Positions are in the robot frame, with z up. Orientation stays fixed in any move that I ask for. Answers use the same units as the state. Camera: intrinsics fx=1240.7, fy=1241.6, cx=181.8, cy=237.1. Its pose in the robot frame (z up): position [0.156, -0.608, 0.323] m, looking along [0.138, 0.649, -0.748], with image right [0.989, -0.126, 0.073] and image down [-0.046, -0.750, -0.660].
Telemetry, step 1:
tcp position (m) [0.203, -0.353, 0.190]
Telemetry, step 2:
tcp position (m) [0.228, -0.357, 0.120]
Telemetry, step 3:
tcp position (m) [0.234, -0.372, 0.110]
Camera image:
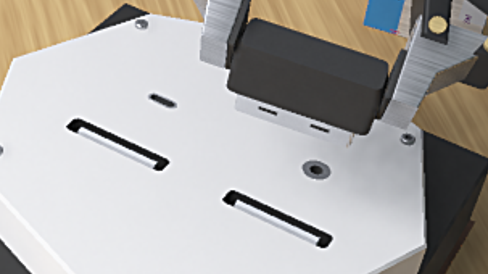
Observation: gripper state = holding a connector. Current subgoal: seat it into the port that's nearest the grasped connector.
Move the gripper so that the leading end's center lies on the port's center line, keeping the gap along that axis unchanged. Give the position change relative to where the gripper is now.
[0.001, -0.003, 0.000]
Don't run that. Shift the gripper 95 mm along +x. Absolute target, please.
[0.329, -0.372, 0.110]
